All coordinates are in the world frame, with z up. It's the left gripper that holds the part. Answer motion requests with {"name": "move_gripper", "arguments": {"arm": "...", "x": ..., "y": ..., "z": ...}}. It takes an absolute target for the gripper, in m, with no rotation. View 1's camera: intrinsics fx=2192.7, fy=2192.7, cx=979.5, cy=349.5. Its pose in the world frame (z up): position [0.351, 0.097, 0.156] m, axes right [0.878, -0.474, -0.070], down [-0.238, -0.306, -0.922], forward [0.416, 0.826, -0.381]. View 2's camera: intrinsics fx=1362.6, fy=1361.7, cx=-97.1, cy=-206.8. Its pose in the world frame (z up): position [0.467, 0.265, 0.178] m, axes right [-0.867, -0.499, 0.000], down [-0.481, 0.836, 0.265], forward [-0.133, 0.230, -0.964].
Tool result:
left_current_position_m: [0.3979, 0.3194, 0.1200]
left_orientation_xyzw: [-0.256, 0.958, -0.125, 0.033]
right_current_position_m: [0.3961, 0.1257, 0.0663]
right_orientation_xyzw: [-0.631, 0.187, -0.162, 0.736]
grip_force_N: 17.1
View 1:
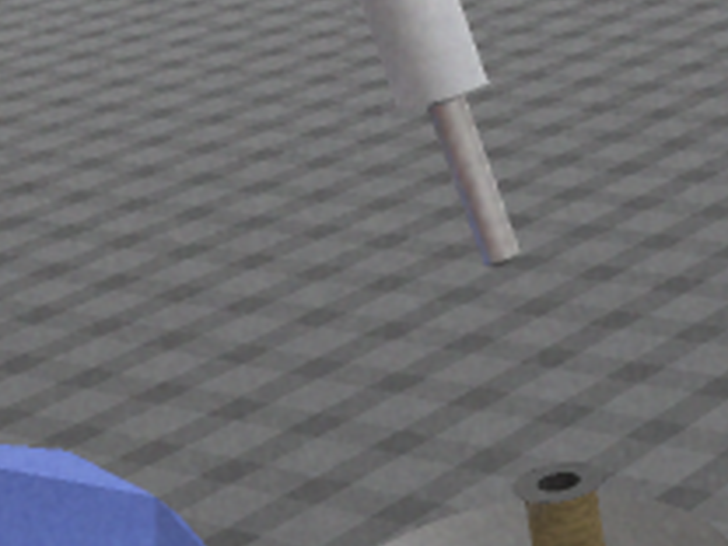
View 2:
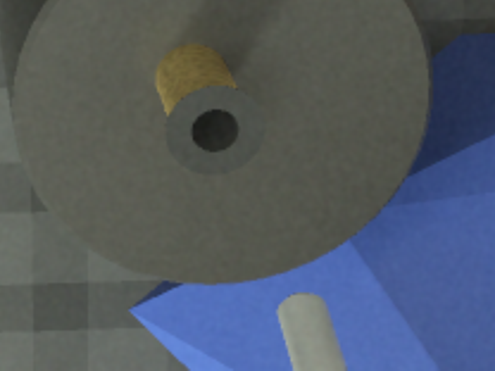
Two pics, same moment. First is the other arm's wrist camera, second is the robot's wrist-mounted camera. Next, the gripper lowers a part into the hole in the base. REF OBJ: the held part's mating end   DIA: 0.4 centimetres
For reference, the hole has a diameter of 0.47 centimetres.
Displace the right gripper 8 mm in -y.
{"name": "move_gripper", "arguments": {"arm": "right", "x": 0.3961, "y": 0.1177, "z": 0.0663}}
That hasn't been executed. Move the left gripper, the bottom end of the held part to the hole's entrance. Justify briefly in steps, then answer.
Now at [0.3979, 0.3194, 0.1200]
Move by [0.0020, -0.0006, -0.0255]
x: 0.3979 + 0.0020 = 0.3999
y: 0.3194 - 0.0006 = 0.3188
z: 0.1200 - 0.0255 = 0.0945
Answer: {"name": "move_gripper", "arguments": {"arm": "left", "x": 0.3999, "y": 0.3188, "z": 0.0945}}
